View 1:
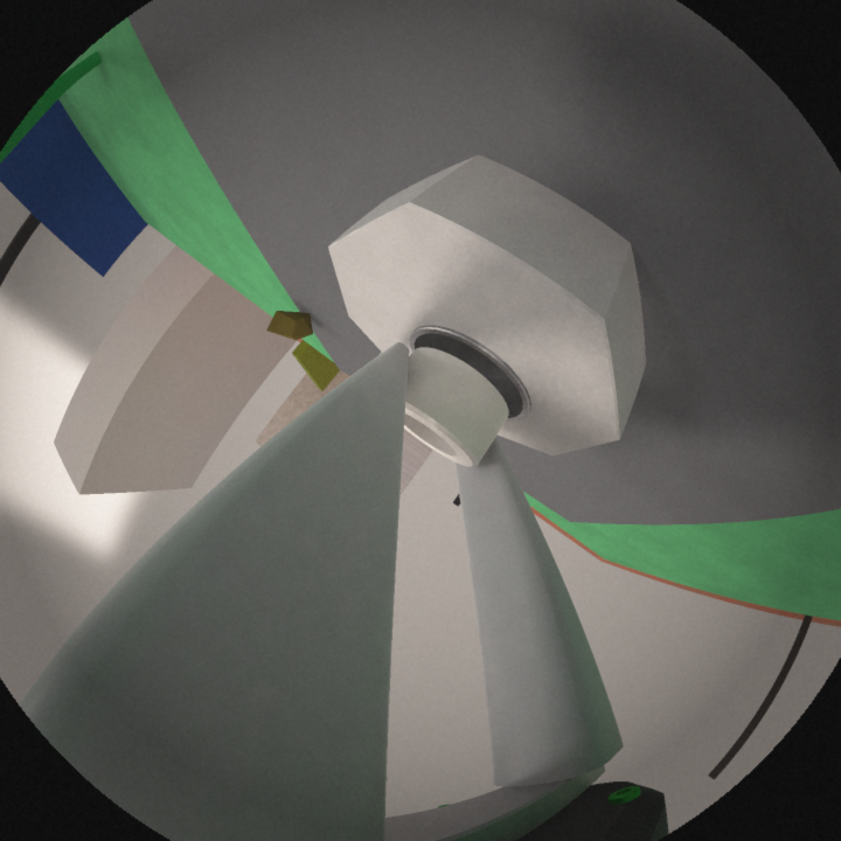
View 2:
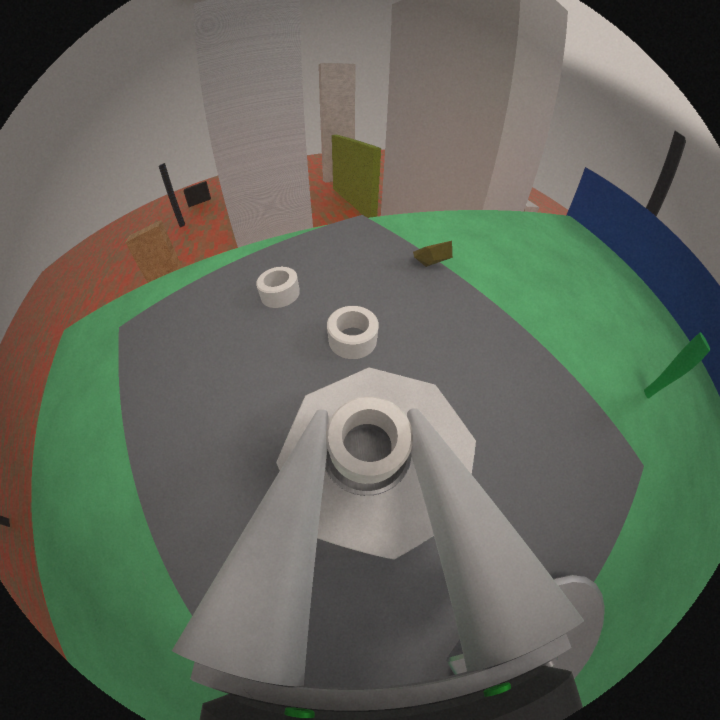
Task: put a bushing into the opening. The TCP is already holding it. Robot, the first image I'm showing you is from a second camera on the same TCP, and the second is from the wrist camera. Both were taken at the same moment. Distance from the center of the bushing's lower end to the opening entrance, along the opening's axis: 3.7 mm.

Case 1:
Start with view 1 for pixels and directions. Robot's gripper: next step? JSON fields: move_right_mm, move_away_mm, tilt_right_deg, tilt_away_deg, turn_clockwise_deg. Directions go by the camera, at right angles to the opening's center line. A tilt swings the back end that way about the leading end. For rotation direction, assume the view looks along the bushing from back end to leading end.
{"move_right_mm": 0.6, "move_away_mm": -1.0, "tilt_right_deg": 0, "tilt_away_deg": 0, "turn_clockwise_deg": 0}
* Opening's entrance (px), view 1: (466, 379)
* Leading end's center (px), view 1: (458, 387)
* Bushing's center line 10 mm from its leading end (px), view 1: (442, 410)
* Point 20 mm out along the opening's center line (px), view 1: (433, 426)
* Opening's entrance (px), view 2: (367, 450)
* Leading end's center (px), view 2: (367, 446)
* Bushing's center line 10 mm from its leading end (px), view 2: (368, 440)
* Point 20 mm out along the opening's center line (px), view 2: (369, 439)
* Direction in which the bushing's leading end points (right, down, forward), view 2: [-0.01, 0.57, 0.82]
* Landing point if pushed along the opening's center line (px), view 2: (367, 448)
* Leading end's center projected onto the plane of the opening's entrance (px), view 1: (464, 379)
